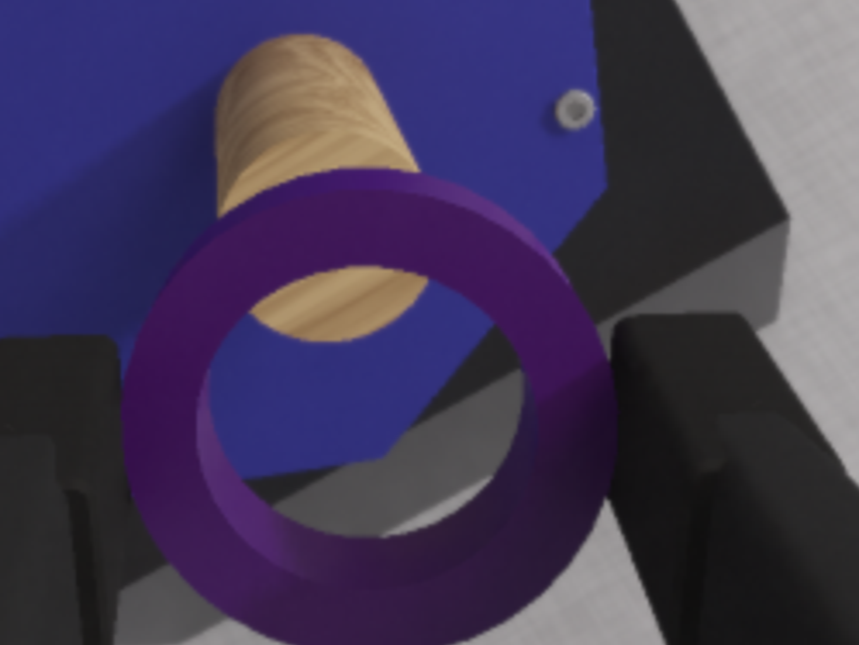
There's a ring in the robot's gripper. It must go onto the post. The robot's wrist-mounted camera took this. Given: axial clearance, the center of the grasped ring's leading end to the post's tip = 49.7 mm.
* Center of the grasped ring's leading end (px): (363, 391)
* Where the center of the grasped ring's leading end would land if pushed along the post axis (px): (320, 215)
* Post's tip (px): (328, 238)
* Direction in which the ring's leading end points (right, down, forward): [0.11, -0.24, 0.97]
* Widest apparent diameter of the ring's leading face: 457 px
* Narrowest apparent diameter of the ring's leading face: 432 px
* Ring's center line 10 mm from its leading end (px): (364, 432)
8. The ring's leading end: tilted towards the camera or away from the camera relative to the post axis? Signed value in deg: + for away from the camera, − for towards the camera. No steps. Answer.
+6
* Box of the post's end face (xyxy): [218, 131, 438, 341]
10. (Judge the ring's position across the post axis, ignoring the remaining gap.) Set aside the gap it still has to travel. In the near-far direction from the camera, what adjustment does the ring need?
Move it farther from the camera.
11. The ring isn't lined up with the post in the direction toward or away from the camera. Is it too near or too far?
Too near
